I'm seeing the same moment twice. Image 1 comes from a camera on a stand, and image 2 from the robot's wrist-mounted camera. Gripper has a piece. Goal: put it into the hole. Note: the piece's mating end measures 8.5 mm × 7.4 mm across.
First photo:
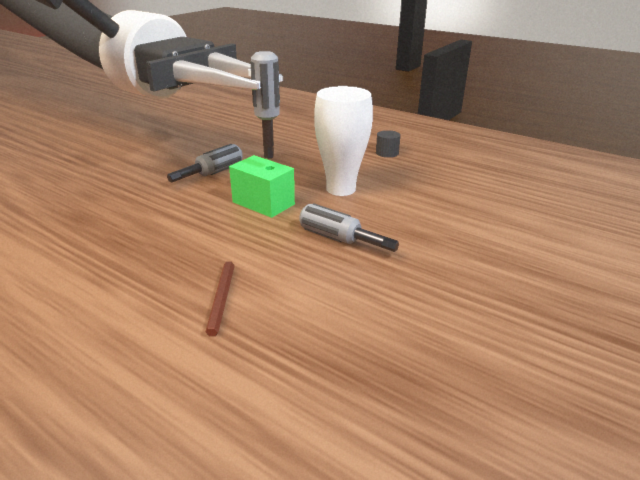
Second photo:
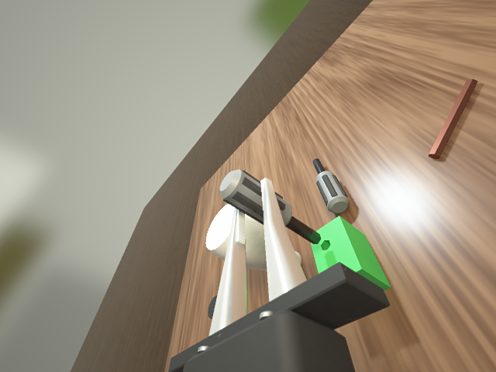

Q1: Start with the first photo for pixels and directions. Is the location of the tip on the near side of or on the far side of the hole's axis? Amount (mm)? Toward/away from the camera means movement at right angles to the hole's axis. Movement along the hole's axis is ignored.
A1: near side, 0.1 mm
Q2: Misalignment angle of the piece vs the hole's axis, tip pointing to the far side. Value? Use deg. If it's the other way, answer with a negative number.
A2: 0
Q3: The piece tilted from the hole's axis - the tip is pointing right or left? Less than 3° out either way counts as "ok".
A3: ok
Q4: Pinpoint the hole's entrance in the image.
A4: (269, 168)
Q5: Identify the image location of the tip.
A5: (269, 157)
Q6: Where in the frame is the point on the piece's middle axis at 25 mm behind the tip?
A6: (267, 127)
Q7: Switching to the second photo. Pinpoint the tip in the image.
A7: (317, 239)
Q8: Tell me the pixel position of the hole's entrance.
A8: (325, 245)
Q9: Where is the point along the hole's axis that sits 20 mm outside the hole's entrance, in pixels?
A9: (307, 233)
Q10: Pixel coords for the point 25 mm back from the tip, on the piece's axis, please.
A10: (292, 223)
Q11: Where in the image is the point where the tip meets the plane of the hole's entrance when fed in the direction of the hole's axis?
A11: (325, 245)
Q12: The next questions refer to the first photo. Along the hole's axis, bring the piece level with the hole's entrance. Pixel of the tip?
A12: (269, 168)
